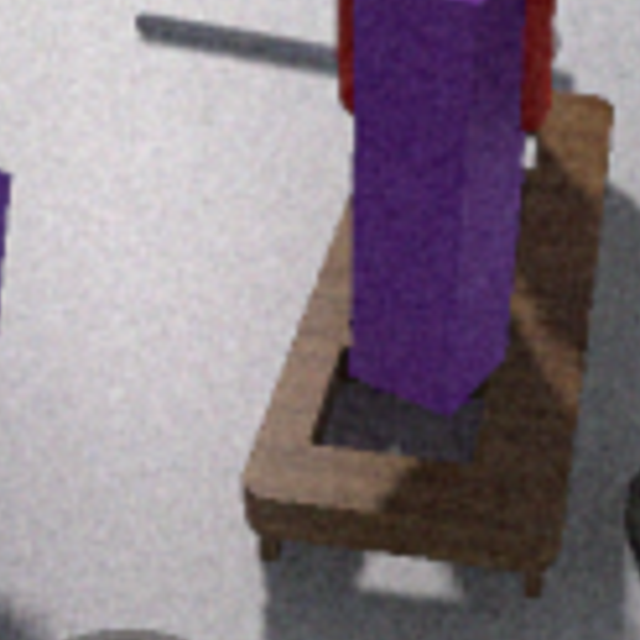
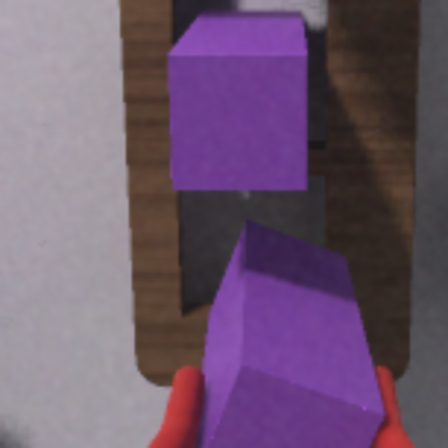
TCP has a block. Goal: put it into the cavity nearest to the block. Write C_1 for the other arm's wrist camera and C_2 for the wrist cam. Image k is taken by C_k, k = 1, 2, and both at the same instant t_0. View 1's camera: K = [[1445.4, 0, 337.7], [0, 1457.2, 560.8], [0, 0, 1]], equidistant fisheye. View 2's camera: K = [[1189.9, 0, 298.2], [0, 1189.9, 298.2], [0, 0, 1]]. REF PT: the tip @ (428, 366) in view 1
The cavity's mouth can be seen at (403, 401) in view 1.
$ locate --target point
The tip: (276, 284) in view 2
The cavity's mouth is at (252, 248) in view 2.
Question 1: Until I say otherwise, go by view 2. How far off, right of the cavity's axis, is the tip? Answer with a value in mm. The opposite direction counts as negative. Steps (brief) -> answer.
Tip at (276, 284), cavity at (252, 248)
Gap along the axis ≈ 10.0 mm
Pushed straight in, it lands at (277, 266)
Its miss has a component of 26.1 px right
Scale that way ≈ 5.93 px/mm
Offset = 26.1 / 5.93 = 4.4 mm
=> 4.4
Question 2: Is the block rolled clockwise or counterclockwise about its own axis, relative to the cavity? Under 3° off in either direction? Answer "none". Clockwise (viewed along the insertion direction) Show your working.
Across its tip, its midline runs from (227, 266) to (325, 302)
Matched to the cavity, that would run from (224, 285) to (329, 284)
So it's rolled about 22° clockwise
=> Clockwise
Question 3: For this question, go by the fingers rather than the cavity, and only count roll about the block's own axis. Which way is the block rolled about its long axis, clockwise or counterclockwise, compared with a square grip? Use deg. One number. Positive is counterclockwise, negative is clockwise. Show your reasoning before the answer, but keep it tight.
Across its tip, its midline runs from (227, 266) to (325, 302)
Square in the fingers, that would run from (224, 285) to (329, 284)
So it's rolled about 22° clockwise
=> -22
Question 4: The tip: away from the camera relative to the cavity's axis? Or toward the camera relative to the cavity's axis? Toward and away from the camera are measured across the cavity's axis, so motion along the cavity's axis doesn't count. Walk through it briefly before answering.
View 2: tip at (276, 284), cavity at (252, 248)
View 1: tip at (428, 366), cavity at (403, 401)
Let g be the gap along the axis, d the offset away from view 2's camera, and s the offset to the right in view 2
s ≈ 4.4 mm
In view 2 it looks 5.5 mm out along the axis: 0.28 g + 0.96 d - 0.04 s = 5.5
In view 1 it looks 5.2 mm out along the axis: 0.77 g - 0.62 d - 0.15 s = 5.2
Solving: g = 10.0 mm, d = 3.0 mm
=> Away
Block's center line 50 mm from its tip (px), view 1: (444, 60)
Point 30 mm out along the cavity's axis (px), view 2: (246, 305)
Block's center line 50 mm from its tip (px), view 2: (283, 408)
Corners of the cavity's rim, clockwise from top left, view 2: (176, 175), (326, 175), (325, 317), (181, 317)
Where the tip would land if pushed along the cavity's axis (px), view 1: (426, 418)
